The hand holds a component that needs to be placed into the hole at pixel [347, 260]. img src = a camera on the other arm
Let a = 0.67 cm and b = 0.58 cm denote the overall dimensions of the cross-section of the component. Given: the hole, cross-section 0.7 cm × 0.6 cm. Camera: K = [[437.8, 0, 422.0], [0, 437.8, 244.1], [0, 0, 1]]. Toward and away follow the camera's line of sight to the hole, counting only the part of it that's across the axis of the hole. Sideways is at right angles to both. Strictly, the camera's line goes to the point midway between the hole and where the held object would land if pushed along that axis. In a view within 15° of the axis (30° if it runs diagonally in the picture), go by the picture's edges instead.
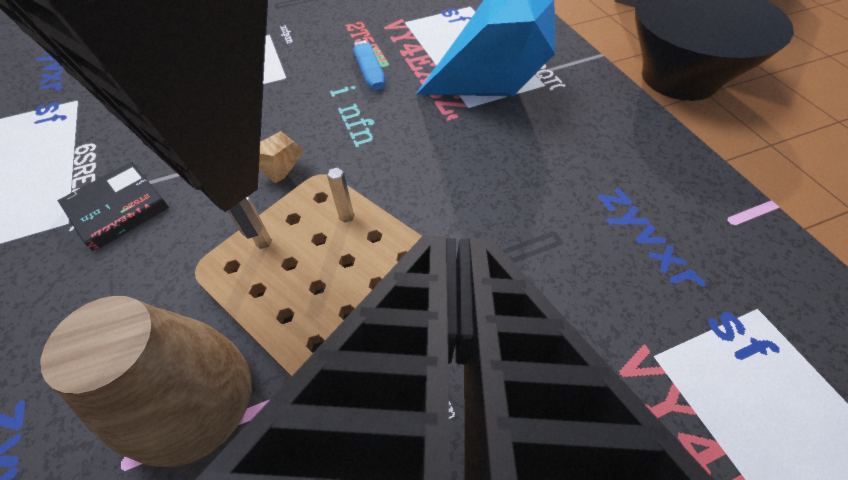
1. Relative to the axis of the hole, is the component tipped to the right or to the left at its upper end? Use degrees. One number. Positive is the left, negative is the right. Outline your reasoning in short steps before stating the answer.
Tip at [252, 231]
10 mm back along its center line: [239, 208]
If it were straight, that would be at [241, 210]
The difference has a component of 1.2 px to the left
At about 3.67 px/mm, that's 1.2 / 3.67 = 0.3 mm
Its upper end leans asin(0.3 / 10) = 2° that way, so its tip points to the right
=> 2
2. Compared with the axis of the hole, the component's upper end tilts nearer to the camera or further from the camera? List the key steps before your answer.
If it were straight, the component would be seen about 42° from end-on
It's seen about 49° from end-on
Its upper end leans 49 - 42 = 7° further from the camera, so its tip points nearer to the camera
=> further
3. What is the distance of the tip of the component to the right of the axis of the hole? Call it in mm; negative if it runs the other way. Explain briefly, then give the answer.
Tip at [252, 231], hole at [347, 260]
Gap along the axis ≈ 41.9 mm
Pushed straight in, it lands at [290, 296]
Its miss has a component of 66.4 px to the left
Scale that way ≈ 2.61 px/mm
Offset = 66.4 / 2.61 = 25.4 mm
=> -25.4
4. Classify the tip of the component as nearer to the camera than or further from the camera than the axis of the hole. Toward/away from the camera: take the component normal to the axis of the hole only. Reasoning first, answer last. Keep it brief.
Tip at [252, 231], hole at [347, 260]
Gap along the axis ≈ 41.9 mm
Pushed straight in, it lands at [290, 296]
Its miss has a component of 11.1 px nearer to the camera
Scale that way ≈ 2.11 px/mm
Offset = 11.1 / 2.11 = 5.3 mm
=> nearer
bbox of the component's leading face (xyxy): [242, 223, 263, 239]
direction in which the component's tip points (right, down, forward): [0.10, 0.63, 0.77]
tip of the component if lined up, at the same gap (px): [325, 191]
